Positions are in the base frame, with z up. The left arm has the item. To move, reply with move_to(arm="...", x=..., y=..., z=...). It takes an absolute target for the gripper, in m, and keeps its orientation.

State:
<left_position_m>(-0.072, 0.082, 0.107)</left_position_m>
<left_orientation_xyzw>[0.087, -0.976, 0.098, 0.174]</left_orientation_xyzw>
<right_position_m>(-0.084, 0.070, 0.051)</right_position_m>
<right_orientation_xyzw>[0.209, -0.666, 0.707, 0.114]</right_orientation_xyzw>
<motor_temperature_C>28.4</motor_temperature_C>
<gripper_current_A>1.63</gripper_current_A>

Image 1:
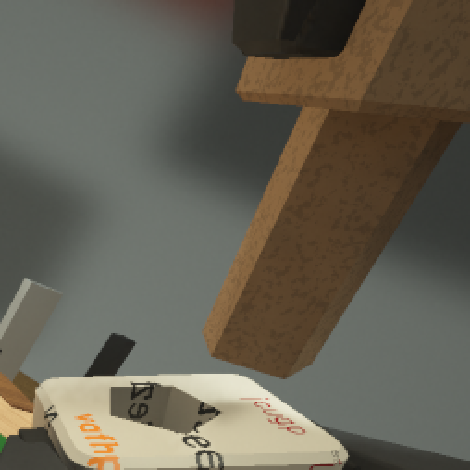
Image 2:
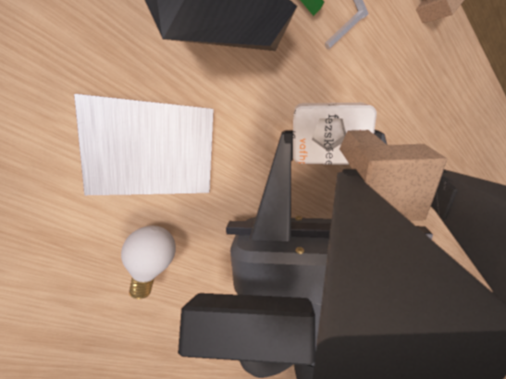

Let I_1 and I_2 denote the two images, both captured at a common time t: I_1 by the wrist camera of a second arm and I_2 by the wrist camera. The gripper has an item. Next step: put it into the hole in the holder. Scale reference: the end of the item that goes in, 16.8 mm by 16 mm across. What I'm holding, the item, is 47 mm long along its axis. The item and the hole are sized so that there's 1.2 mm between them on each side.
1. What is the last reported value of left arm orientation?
[0.087, -0.976, 0.098, 0.174]
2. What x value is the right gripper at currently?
-0.084 m
